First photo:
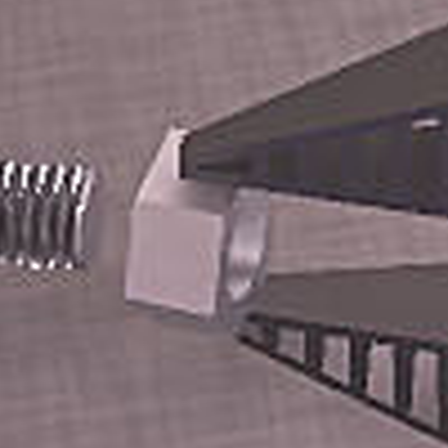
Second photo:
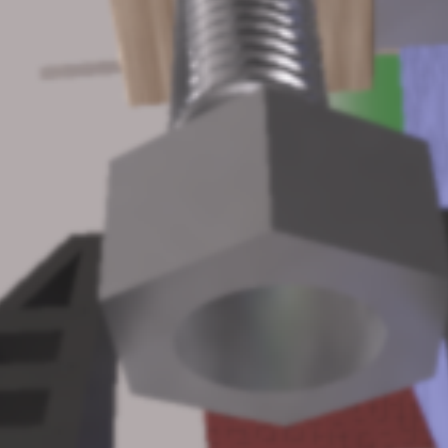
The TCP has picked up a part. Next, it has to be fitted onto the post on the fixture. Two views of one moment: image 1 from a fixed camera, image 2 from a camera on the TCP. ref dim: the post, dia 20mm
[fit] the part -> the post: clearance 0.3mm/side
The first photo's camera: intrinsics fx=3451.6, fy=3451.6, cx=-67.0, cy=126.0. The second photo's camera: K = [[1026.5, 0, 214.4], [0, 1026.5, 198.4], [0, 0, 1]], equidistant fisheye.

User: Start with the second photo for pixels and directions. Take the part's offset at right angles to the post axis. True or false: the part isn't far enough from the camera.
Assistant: True

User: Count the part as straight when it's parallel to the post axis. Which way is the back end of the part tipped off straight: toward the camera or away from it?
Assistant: The back end is tipped away from the camera.

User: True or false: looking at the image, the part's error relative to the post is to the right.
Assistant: True

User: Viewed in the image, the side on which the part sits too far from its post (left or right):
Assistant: Right
